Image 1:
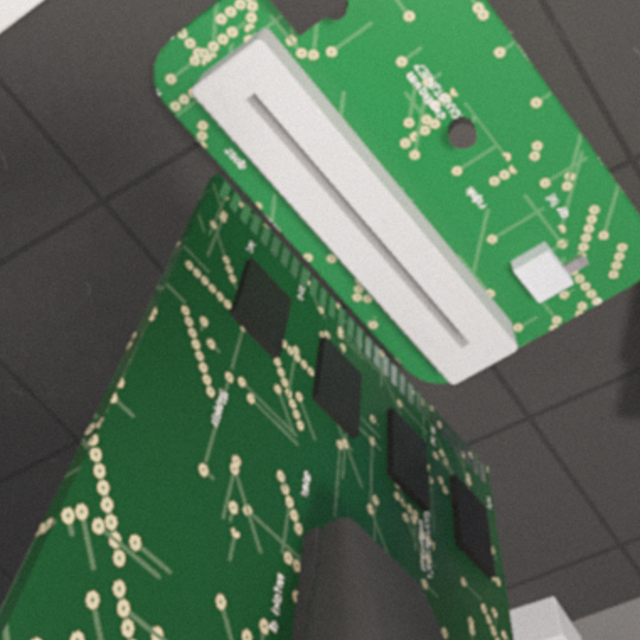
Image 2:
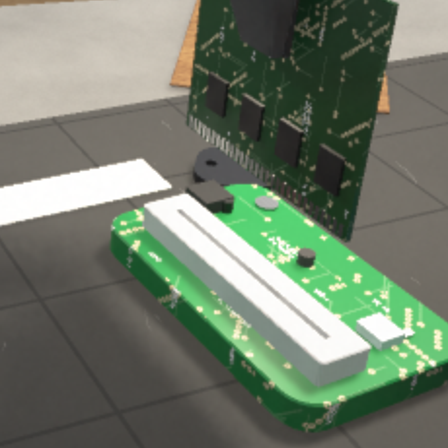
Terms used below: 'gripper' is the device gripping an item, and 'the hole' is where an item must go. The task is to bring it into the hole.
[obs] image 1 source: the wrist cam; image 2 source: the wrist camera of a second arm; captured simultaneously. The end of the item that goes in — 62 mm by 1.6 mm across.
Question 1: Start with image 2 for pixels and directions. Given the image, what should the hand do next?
It's lined up and straight, so push it straight in.
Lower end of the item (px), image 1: x=359, y=334
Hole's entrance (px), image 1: x=365, y=229
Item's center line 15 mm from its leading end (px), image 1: x=355, y=418
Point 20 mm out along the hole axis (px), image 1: x=361, y=301
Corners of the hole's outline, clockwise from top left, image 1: x=247, y=102, x=257, y=95, x=468, y=341, x=459, y=346
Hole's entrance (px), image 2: x=246, y=268
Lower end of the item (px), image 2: x=260, y=178
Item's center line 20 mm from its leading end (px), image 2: x=271, y=106
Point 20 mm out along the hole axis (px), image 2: x=256, y=202
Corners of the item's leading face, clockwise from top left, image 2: x=188, y=127, x=193, y=126, x=347, y=239, x=341, y=240
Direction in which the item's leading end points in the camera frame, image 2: [-0.01, 0.88, 0.47]
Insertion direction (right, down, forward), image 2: [-0.02, 0.88, 0.47]
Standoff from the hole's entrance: 0.0272 m
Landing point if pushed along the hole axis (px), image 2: x=246, y=268
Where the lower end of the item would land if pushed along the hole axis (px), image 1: x=365, y=229
